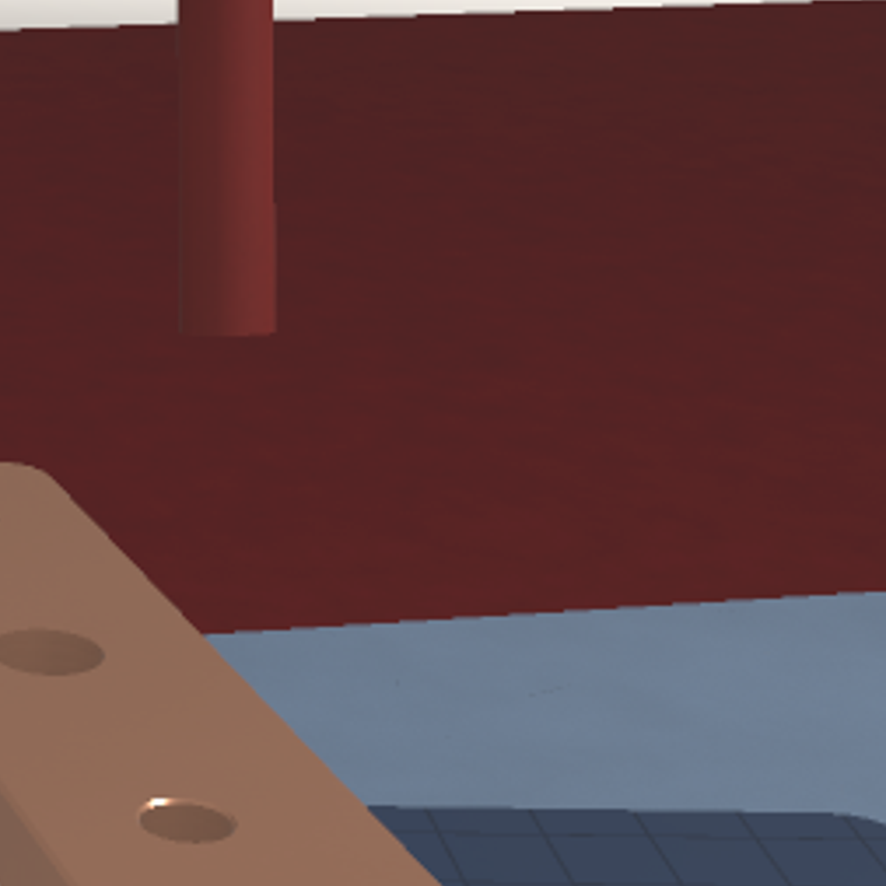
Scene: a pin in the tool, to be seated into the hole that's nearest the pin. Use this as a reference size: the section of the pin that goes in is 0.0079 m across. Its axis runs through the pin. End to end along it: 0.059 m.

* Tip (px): x=226, y=332
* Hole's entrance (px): x=186, y=820
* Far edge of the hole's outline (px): x=187, y=800
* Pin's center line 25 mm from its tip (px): x=225, y=38
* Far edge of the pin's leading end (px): x=228, y=329
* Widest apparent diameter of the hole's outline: 94 px
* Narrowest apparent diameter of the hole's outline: 41 px
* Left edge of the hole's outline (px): x=139, y=815
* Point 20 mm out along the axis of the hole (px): x=203, y=618
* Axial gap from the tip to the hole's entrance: 46.6 mm
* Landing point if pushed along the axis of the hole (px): x=184, y=820
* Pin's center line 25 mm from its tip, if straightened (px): x=251, y=45
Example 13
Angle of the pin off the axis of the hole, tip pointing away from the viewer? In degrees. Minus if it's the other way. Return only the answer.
-14
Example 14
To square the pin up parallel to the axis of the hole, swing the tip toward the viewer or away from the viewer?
Away
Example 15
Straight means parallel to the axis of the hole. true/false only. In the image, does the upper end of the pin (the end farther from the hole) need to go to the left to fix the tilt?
false
